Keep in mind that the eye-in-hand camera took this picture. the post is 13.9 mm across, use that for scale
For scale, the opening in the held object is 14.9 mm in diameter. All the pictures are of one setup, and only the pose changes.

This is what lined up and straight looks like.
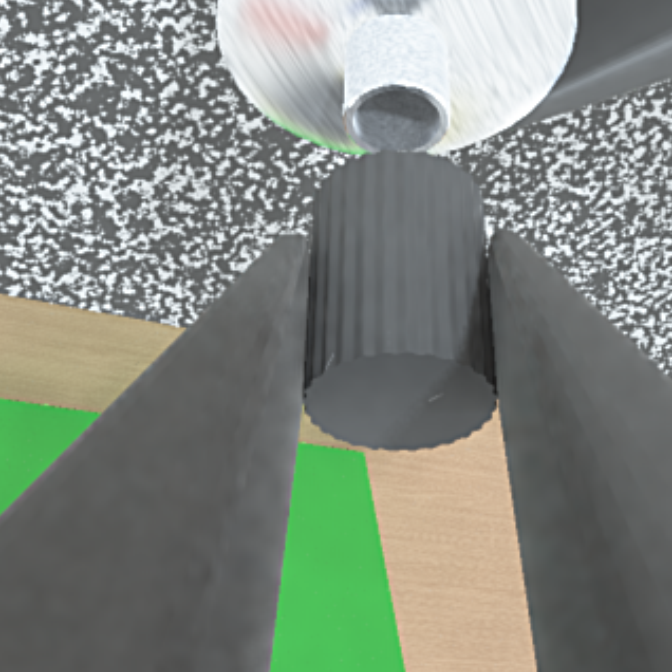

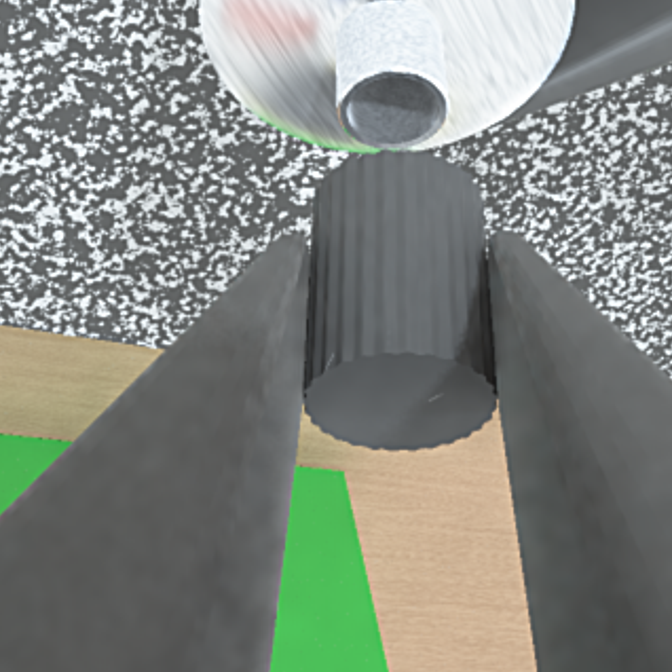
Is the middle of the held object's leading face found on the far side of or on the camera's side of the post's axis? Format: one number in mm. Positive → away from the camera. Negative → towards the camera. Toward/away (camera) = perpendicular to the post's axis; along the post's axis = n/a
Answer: 5.7

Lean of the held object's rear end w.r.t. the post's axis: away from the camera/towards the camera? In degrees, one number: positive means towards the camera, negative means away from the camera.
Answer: -1

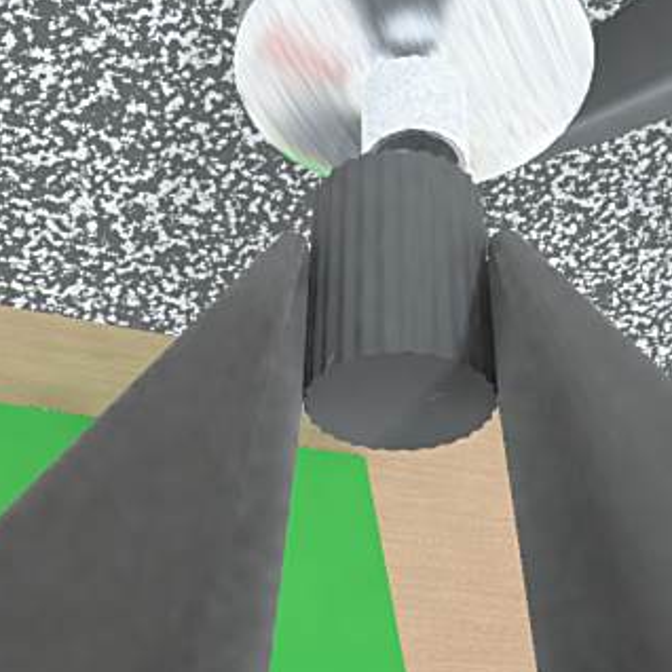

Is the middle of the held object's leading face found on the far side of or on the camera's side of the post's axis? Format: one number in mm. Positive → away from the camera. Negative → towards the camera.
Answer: -3.6

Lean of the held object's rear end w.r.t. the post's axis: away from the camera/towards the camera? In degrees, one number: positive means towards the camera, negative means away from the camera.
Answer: 0

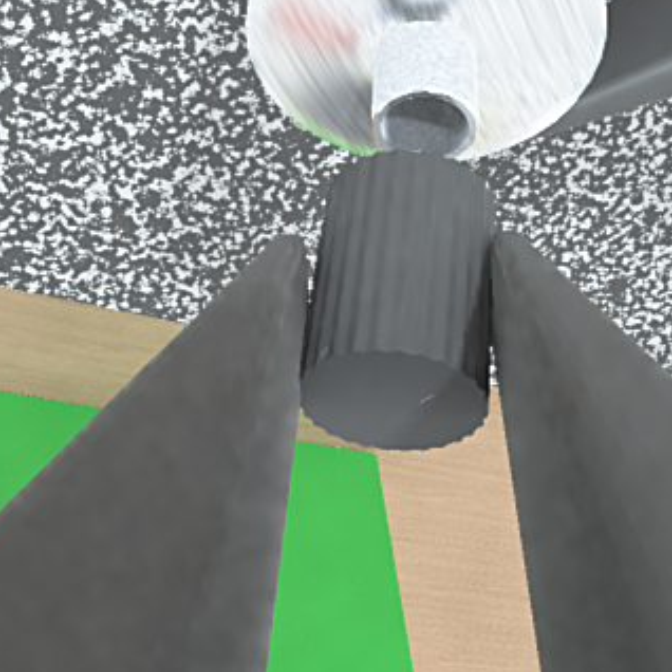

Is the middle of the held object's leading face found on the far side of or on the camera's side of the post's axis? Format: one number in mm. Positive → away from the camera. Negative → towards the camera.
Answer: -0.4

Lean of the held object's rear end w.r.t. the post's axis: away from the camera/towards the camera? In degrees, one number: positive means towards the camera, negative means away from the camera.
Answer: 0

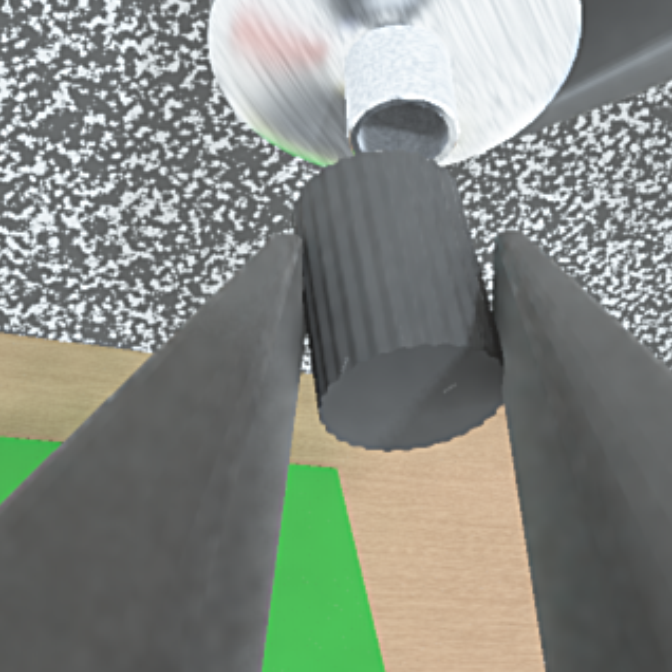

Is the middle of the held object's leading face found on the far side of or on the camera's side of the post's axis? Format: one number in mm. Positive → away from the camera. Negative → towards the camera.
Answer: 3.2

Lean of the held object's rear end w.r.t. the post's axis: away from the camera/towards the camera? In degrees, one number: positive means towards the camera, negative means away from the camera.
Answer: 1

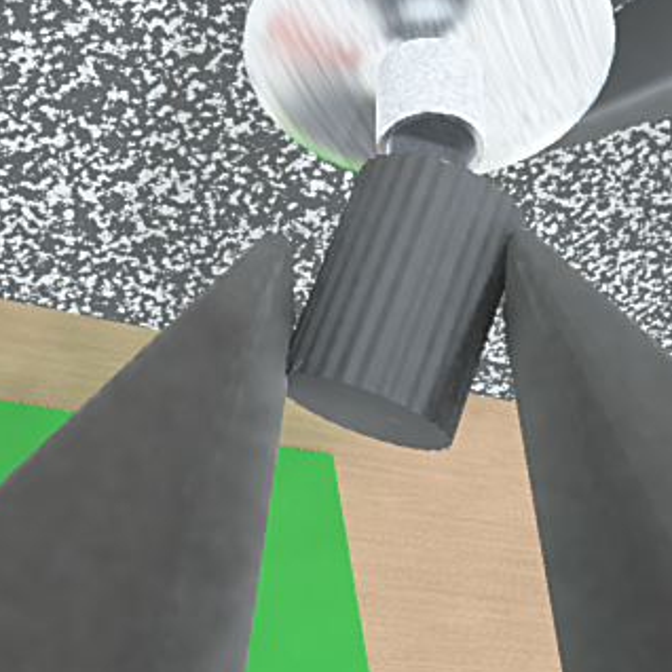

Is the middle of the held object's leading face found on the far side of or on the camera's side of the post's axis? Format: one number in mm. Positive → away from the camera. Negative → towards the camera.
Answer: -1.6

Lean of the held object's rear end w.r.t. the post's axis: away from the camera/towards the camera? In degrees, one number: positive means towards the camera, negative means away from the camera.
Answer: -14

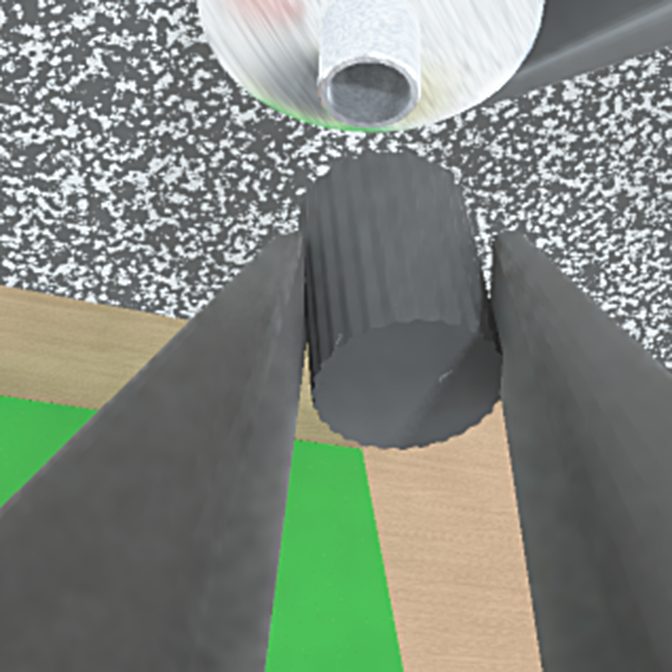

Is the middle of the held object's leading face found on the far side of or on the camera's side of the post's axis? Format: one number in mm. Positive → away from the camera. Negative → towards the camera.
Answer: 0.0

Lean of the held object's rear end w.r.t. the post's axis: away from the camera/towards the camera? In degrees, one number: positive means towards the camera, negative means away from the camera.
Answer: 9

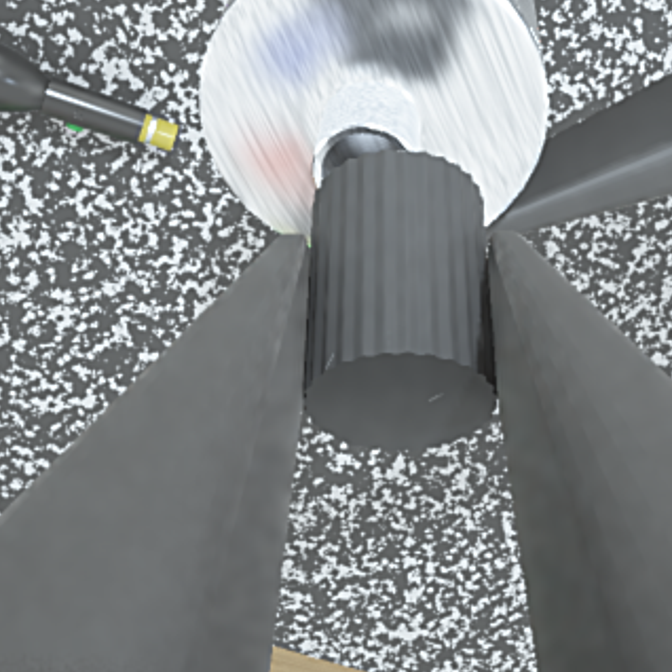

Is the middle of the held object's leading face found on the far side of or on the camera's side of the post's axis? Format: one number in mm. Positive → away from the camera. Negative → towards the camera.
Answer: -1.3

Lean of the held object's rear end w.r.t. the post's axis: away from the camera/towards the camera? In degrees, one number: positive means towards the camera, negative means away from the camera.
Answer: -18
